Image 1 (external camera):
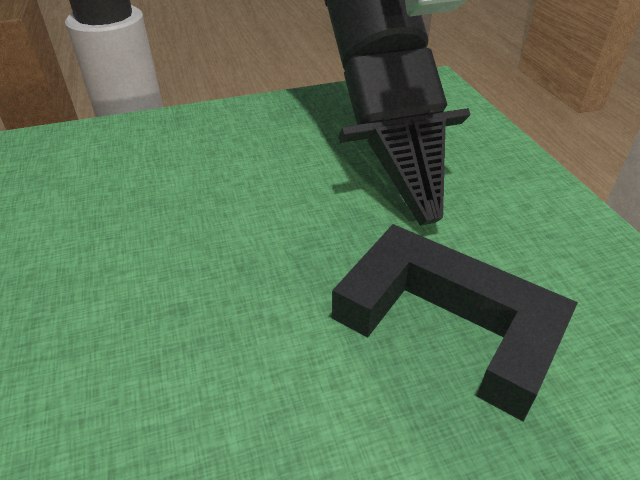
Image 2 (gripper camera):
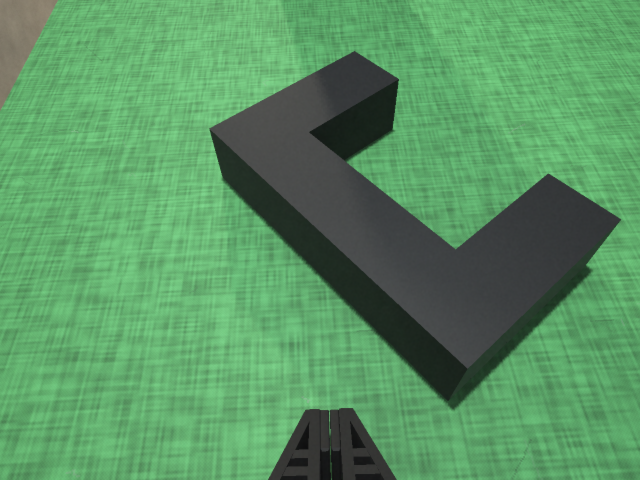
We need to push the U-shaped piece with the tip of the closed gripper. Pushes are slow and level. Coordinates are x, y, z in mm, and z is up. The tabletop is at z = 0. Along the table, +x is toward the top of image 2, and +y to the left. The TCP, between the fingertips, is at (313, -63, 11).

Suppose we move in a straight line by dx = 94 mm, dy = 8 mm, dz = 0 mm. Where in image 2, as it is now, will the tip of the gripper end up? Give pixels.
(305, 169)

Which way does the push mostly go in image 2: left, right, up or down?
up

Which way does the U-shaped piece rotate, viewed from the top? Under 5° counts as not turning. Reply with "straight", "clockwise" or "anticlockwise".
clockwise
